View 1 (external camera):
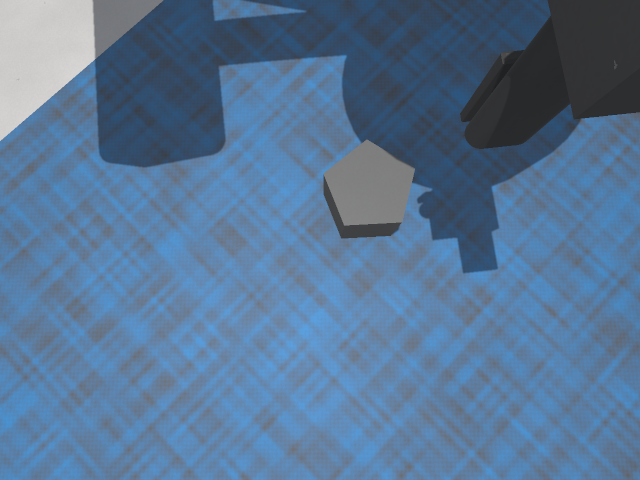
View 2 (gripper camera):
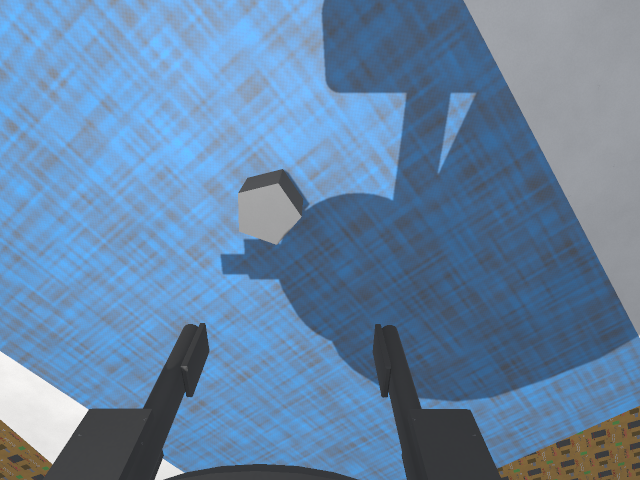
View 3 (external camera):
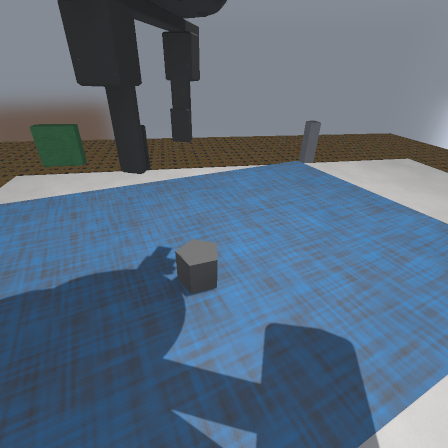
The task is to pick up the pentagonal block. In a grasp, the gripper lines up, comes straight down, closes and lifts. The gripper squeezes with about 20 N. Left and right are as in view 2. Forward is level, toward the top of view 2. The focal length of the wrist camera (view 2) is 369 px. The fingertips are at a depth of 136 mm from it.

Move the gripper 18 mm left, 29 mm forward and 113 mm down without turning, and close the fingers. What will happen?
It's held firmly, and lifts cleanly.
